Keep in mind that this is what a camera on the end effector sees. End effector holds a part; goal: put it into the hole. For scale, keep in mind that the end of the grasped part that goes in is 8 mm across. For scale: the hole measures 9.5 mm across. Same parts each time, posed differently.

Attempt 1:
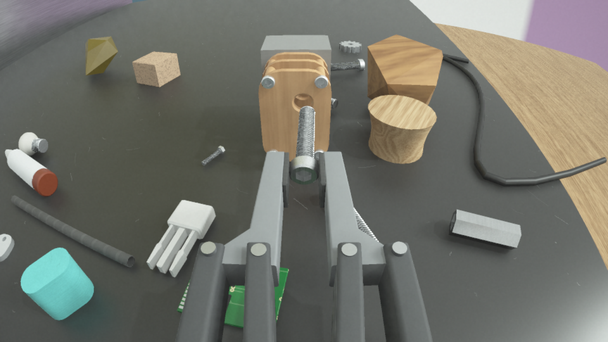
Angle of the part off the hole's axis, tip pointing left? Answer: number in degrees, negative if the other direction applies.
-2
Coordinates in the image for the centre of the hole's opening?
(303, 103)

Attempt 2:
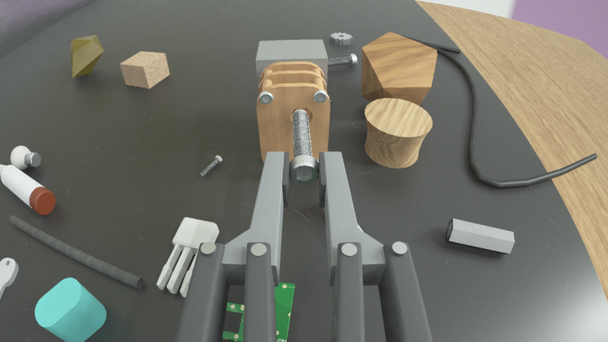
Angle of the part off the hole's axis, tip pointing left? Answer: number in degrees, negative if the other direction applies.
0
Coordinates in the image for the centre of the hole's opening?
(301, 116)

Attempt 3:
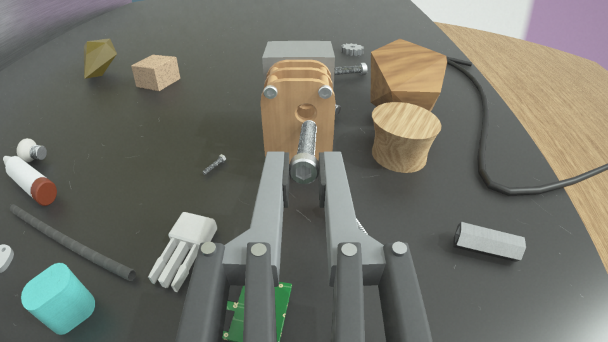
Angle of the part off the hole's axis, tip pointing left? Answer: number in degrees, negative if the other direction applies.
-4
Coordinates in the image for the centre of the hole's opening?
(306, 113)
